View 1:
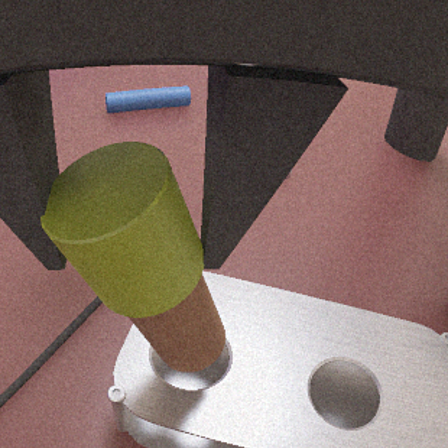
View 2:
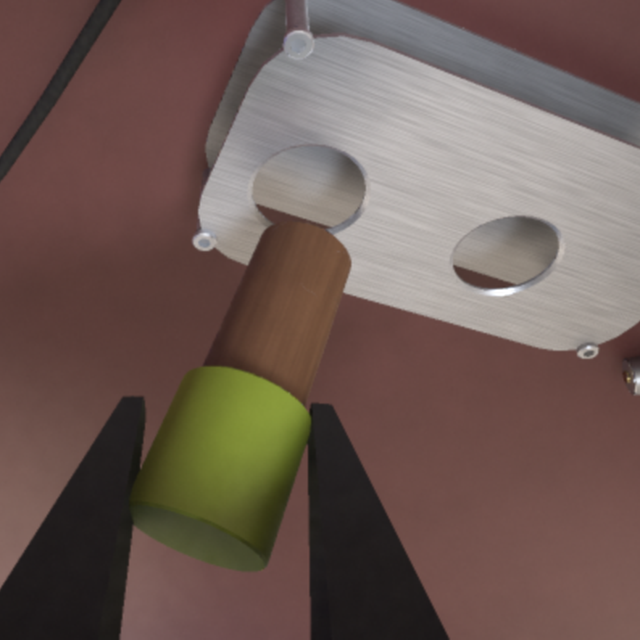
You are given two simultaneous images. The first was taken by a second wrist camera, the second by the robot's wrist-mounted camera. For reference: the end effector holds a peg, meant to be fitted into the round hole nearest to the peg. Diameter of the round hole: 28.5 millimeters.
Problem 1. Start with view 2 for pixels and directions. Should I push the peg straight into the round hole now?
No. Swing the peg's tail end 19.2 degrees right and 5.3 degrees toward the camera, pivoting on its tip. Move the peg 4.7 mm toward the camera. Then guide it straight in.
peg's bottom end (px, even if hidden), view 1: [192, 342]
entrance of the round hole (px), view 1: [191, 354]
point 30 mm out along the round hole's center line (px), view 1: [196, 300]
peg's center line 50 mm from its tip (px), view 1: [138, 250]
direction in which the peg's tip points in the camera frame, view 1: [0.32, 0.53, 0.79]
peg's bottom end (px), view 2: [307, 248]
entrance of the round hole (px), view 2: [308, 194]
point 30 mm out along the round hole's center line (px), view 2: [314, 282]
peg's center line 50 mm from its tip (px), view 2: [234, 435]
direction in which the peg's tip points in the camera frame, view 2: [0.32, -0.74, 0.59]
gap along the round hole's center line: 14.5 mm
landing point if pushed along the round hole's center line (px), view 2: [305, 208]
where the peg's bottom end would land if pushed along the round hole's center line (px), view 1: [190, 365]
